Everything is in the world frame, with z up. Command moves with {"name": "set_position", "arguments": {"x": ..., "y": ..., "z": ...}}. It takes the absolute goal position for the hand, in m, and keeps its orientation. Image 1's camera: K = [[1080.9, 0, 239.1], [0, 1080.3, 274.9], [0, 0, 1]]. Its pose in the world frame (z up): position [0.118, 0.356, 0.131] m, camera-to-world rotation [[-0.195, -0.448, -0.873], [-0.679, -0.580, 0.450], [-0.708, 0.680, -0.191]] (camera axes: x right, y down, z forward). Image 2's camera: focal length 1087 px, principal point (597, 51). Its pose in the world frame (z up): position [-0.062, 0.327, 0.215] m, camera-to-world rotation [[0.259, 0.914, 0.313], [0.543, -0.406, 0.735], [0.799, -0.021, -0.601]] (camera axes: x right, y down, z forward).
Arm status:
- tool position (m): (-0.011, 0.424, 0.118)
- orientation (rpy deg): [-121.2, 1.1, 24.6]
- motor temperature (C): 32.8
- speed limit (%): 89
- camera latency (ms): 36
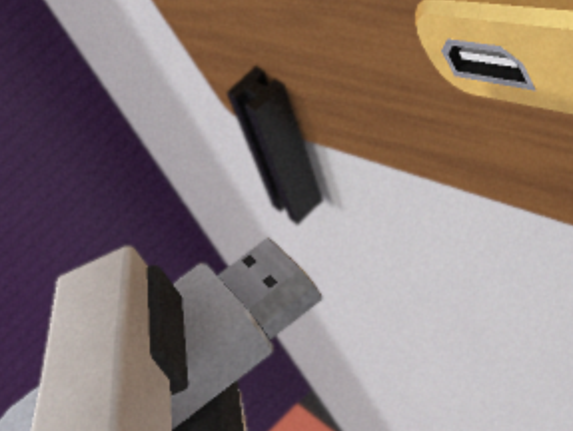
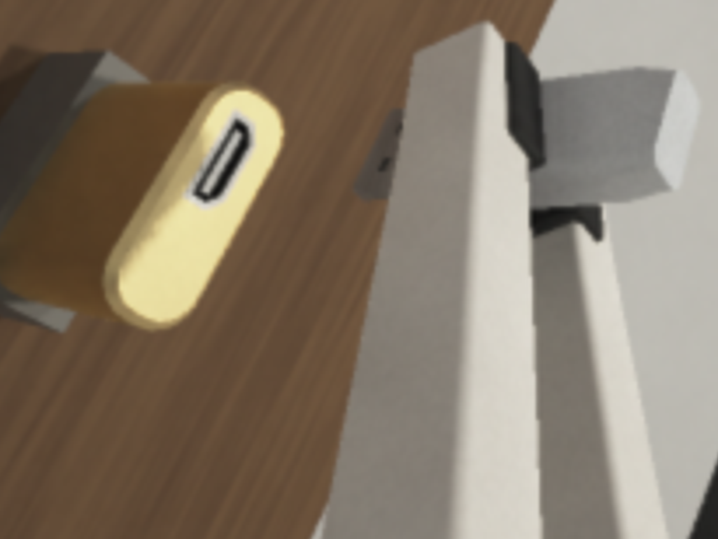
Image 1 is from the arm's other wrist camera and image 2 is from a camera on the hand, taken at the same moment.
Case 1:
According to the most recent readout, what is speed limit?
89%
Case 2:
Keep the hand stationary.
{"name": "set_position", "arguments": {"x": -0.011, "y": 0.424, "z": 0.118}}
